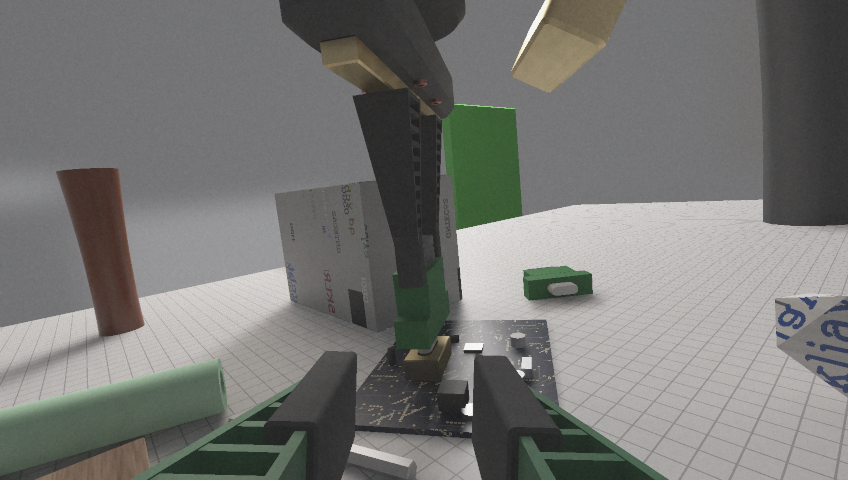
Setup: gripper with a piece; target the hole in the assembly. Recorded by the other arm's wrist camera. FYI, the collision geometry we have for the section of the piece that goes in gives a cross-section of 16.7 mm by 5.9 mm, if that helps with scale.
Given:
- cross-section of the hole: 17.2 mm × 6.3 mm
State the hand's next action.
It's lined up and straight, so guide it straight in.

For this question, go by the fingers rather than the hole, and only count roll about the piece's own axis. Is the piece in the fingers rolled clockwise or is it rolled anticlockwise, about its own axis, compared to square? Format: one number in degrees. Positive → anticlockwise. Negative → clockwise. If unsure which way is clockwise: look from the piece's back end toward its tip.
-3
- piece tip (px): (427, 345)
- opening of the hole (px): (428, 347)
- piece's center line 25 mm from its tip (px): (422, 288)
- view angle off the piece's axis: 67 degrees
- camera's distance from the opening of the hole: 17.6 cm
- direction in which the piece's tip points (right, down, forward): [0.10, 0.99, 0.14]
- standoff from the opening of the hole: 0.8 mm
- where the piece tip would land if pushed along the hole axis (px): (428, 347)
